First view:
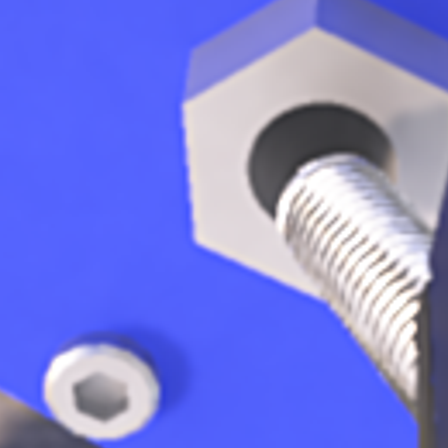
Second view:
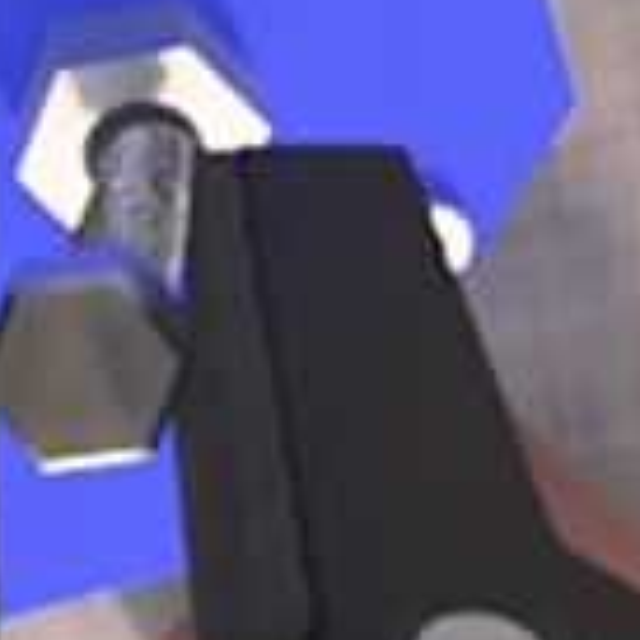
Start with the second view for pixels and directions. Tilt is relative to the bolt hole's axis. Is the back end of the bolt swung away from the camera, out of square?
No
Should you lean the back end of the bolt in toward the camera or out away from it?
away
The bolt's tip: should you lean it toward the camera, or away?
toward
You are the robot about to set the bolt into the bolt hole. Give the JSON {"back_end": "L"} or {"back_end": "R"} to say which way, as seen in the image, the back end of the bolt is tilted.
{"back_end": "L"}
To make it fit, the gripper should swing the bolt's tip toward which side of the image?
Left
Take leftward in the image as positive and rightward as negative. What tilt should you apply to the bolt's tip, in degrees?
7°
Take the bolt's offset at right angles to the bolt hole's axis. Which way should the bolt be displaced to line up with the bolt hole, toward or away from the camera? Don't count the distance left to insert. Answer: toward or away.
away
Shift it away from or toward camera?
Away
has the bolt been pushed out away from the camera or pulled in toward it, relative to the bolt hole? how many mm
pulled in toward the camera, 0.6 mm
